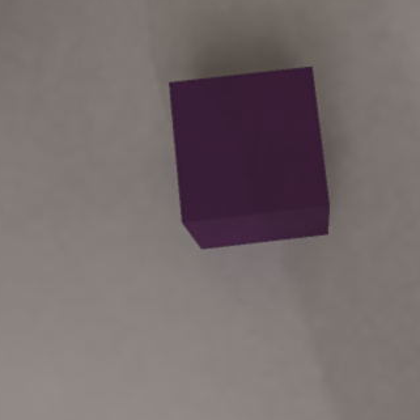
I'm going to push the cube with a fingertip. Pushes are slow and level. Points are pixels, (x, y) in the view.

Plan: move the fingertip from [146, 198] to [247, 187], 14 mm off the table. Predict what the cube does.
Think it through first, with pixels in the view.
In the view, it goes mostly right.
The center of mass is at [253, 163]. Projected to the push's height, it's at [255, 171].
The push's line passes below the center of mass.
Pushing right, below the center of mass, turns it counterclockwise.
Answer: It slides, and turns counterclockwise by about 25° (seen from above).
